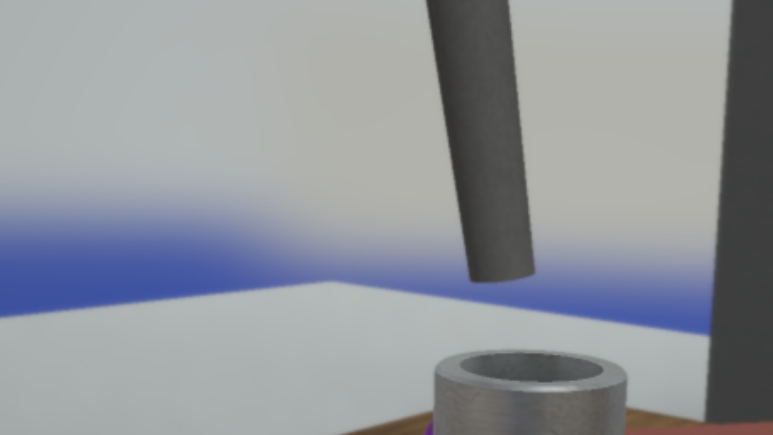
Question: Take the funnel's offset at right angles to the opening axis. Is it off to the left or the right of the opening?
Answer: left
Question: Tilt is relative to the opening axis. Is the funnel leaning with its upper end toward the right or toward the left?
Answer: Its upper end is leaning toward the left.
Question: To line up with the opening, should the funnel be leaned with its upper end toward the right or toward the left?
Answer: Its upper end should be leaned toward the right.
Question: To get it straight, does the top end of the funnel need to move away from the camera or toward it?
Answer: Away
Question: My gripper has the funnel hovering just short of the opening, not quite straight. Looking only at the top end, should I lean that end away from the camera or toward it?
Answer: Away from the camera.
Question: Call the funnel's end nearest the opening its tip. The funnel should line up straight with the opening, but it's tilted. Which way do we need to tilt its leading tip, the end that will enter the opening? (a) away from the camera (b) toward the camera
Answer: b
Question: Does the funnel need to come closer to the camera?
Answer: Yes.
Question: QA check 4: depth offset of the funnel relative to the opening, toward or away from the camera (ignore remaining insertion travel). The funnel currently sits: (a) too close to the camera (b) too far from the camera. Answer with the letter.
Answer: b
